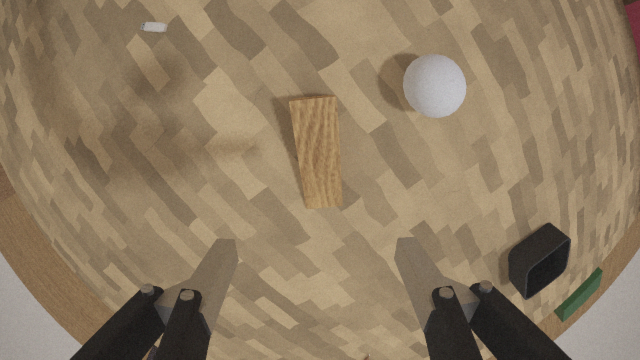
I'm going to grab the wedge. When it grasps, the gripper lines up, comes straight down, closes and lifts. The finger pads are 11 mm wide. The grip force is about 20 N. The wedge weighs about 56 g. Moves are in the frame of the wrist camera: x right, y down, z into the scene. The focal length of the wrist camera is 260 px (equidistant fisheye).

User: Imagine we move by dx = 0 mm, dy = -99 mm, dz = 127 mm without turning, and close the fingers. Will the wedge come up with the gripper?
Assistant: Yes.
